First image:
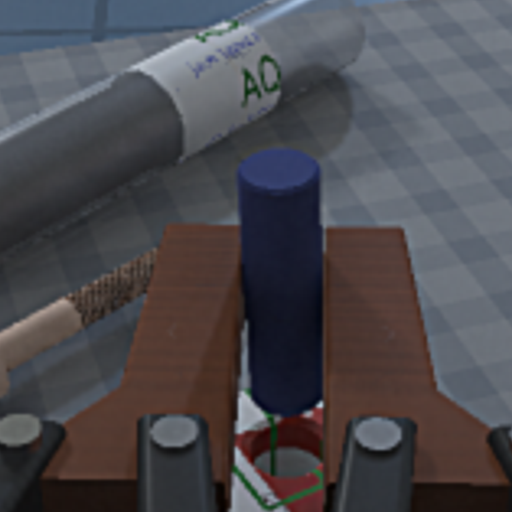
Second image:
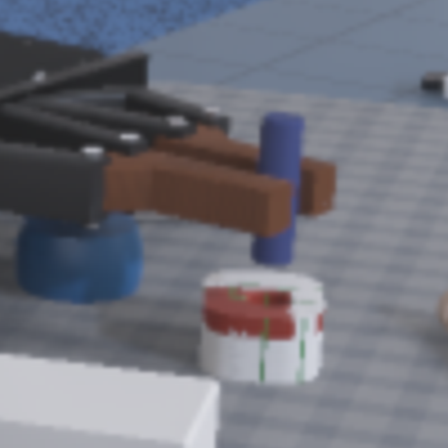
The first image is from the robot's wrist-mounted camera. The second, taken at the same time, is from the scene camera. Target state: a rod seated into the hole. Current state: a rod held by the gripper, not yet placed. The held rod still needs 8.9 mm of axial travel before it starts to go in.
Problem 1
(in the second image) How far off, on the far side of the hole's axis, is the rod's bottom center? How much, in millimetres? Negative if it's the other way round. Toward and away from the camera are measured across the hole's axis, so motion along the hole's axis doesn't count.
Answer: 0
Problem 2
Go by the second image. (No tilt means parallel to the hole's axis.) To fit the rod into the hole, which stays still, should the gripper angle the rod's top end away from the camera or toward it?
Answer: Angle the top end 2 degrees toward the camera.
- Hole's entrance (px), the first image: (287, 445)
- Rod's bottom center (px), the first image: (287, 393)
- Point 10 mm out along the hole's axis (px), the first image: (287, 386)
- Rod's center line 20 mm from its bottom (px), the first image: (282, 266)
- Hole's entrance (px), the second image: (269, 297)
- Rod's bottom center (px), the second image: (271, 261)
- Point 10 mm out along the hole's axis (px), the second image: (272, 256)
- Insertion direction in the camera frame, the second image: [-0.02, 0.93, 0.36]
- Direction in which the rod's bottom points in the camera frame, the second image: [-0.03, 0.95, 0.32]
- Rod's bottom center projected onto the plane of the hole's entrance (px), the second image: (268, 297)
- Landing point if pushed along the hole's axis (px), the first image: (287, 446)
